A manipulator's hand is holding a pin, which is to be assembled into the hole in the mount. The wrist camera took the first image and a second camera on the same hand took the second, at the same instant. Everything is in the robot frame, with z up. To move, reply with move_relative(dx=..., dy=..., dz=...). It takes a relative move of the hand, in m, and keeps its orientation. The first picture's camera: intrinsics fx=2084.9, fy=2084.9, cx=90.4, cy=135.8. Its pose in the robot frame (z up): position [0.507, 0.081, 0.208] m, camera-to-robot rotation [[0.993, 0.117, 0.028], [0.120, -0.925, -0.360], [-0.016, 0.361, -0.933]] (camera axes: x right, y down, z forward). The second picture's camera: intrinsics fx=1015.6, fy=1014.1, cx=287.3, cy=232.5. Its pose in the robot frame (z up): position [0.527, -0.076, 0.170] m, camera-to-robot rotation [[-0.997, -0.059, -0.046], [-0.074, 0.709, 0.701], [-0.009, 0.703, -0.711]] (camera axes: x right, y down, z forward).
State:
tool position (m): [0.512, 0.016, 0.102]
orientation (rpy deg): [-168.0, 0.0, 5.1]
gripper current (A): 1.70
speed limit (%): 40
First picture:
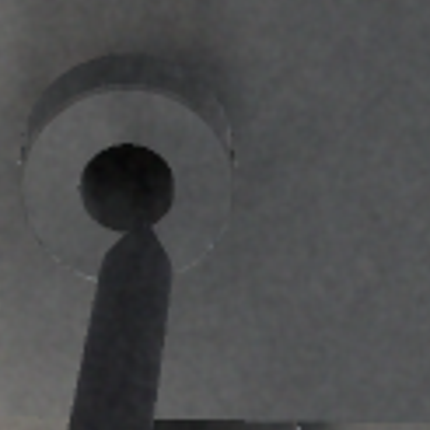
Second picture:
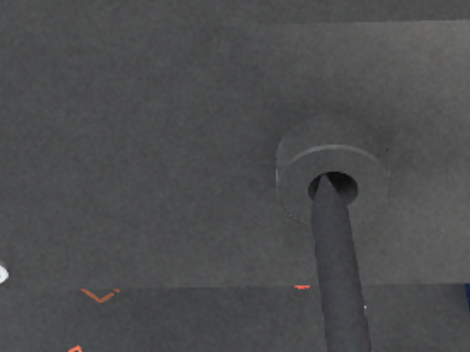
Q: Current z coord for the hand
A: 0.102 m
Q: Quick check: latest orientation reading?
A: [-168.0, 0.0, 5.1]
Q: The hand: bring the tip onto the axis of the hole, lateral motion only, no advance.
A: move_relative(dx=-0.002, dy=0.003, dz=0.000)
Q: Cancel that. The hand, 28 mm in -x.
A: move_relative(dx=-0.028, dy=0.000, dz=0.000)
